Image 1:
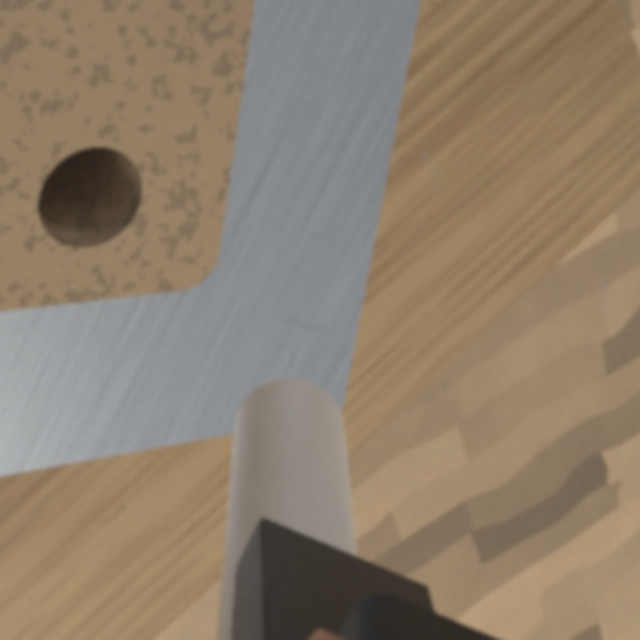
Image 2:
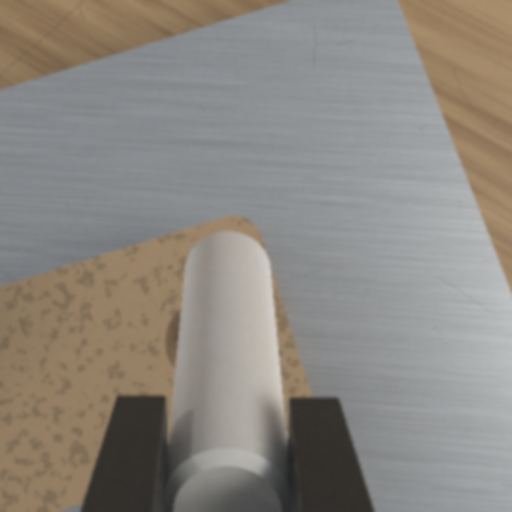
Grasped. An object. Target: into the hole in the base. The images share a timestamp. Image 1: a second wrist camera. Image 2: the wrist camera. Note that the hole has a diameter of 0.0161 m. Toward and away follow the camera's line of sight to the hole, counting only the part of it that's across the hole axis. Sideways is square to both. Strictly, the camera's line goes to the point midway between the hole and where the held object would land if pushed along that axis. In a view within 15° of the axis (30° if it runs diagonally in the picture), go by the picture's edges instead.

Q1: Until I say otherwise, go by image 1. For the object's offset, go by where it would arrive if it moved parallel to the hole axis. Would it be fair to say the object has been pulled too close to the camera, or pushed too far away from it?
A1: pushed
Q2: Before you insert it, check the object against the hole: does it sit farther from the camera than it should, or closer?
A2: Farther
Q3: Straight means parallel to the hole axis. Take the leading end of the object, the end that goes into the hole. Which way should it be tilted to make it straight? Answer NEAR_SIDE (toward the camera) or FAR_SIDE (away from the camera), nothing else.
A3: NEAR_SIDE
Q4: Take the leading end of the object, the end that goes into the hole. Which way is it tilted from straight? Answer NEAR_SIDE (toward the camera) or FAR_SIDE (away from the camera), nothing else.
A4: FAR_SIDE
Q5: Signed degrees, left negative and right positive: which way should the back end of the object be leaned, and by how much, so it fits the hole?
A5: +17°
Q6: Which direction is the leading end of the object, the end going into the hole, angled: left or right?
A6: right
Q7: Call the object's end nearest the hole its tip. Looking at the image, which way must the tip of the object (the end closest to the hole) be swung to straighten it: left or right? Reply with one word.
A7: left
